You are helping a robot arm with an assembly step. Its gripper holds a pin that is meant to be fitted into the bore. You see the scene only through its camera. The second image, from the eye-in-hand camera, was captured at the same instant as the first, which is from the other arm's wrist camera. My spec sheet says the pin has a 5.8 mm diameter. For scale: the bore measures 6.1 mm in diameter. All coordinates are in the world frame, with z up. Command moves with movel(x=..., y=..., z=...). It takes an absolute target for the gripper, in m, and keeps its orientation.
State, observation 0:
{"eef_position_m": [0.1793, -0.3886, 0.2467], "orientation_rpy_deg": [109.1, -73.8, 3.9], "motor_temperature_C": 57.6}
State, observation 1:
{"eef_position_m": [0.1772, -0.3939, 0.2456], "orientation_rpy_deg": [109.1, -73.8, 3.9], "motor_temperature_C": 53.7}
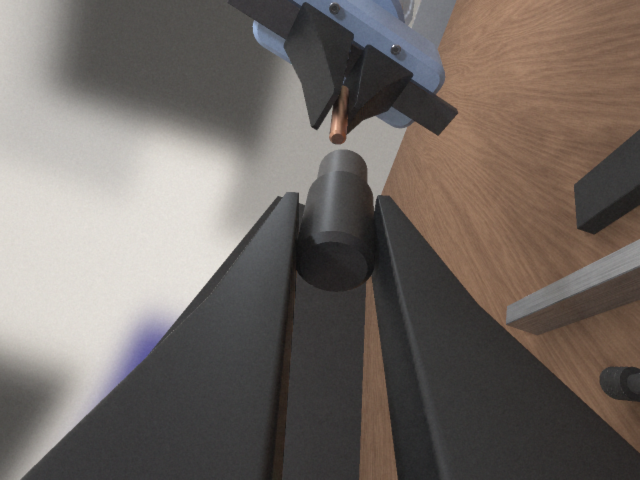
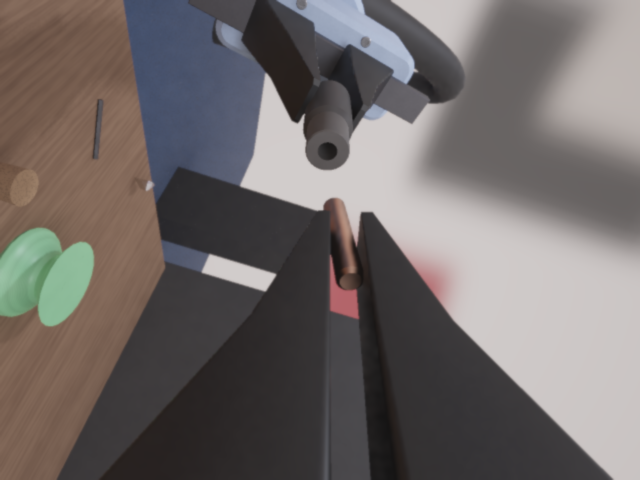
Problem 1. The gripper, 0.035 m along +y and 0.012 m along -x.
movel(x=0.1652, y=-0.3589, z=0.2456)
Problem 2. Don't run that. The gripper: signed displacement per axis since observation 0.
[-0.0021, -0.0053, -0.0011]
